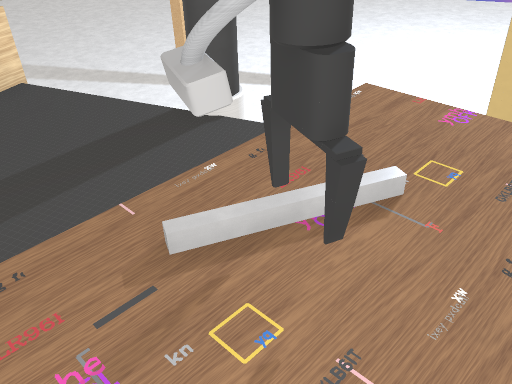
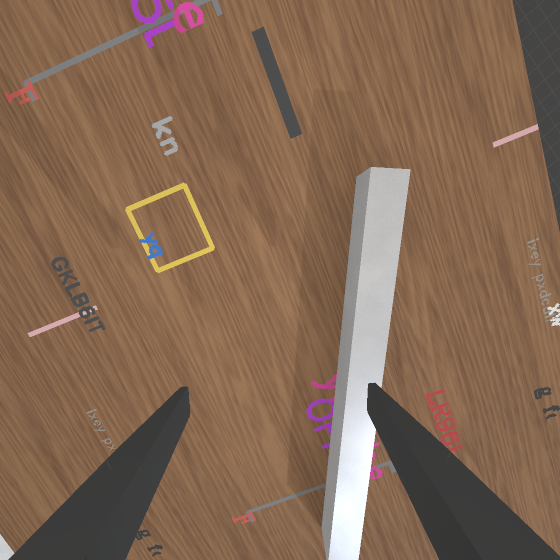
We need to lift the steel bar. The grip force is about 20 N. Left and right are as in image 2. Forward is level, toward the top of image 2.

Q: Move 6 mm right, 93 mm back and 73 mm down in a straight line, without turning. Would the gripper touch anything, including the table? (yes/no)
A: yes
